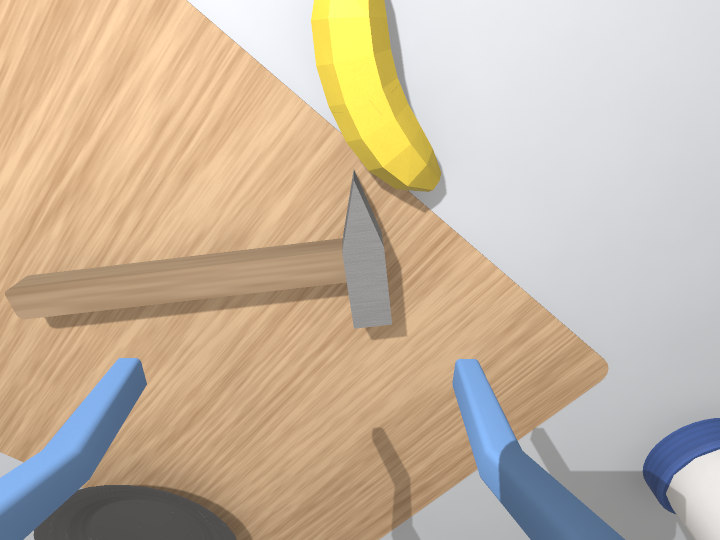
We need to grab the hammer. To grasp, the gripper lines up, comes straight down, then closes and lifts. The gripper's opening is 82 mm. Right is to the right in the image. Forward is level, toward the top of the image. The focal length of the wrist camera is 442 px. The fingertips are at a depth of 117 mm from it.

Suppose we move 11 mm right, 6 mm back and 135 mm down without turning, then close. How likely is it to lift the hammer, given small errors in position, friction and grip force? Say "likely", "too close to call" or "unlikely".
likely

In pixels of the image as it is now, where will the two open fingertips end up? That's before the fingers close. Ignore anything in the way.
(271, 214) and (422, 216)
